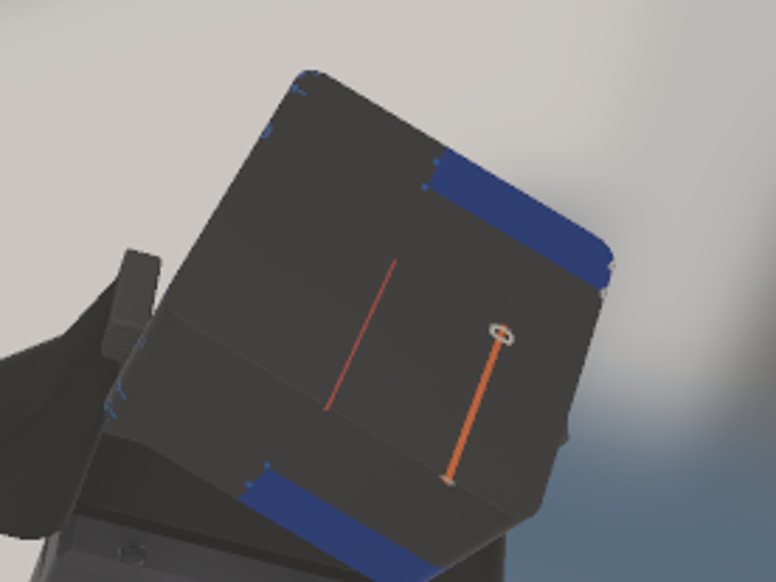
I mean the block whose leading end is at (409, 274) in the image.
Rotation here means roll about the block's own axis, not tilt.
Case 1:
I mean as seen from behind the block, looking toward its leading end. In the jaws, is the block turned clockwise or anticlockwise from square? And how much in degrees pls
Anticlockwise, 16.2 deg
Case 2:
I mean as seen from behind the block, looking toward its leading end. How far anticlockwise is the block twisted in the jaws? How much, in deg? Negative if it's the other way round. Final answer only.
16.2
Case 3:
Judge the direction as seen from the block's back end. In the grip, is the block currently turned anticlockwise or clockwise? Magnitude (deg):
Anticlockwise, 16.2 deg
